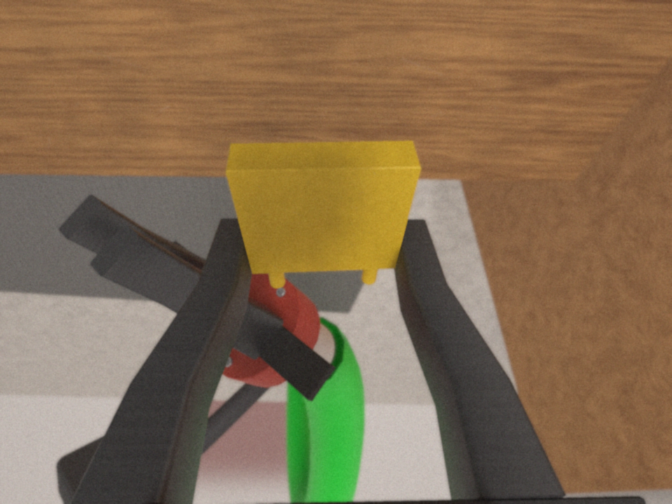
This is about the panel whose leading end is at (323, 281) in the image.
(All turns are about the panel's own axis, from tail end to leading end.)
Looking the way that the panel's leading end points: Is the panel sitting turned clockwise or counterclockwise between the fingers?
counterclockwise
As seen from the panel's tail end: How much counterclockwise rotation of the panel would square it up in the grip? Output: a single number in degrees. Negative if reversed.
-3
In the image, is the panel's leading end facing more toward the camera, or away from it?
away
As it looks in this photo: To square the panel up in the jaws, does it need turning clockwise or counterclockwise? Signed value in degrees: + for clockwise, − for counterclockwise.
3
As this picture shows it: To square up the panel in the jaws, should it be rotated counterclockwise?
no
